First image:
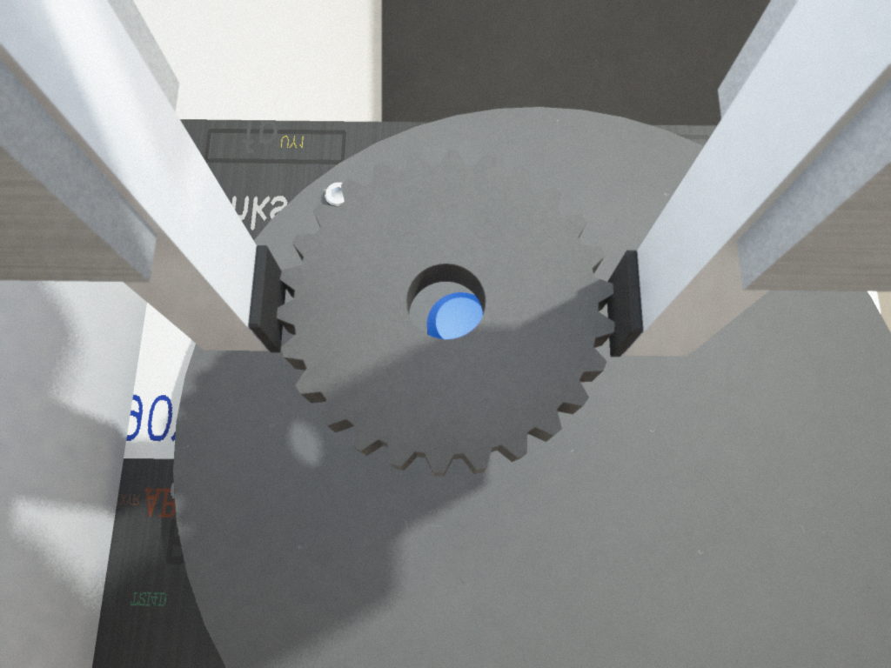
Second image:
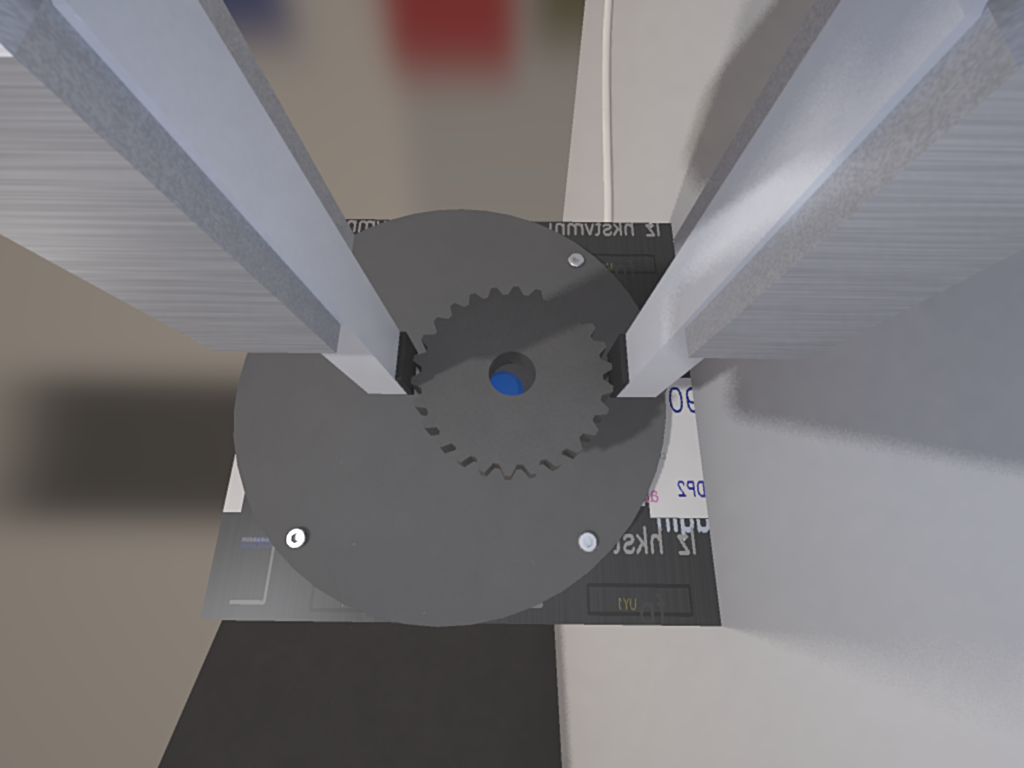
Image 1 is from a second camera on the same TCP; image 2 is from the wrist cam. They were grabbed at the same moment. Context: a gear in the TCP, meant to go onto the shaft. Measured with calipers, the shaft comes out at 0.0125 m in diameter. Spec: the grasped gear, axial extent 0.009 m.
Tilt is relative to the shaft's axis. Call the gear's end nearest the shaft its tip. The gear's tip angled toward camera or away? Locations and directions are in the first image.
away

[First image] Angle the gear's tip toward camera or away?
toward

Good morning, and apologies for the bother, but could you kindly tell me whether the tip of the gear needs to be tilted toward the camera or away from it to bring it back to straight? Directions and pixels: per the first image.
Toward

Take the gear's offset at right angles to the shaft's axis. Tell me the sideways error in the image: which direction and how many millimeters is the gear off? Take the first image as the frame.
Left, 2.8 mm
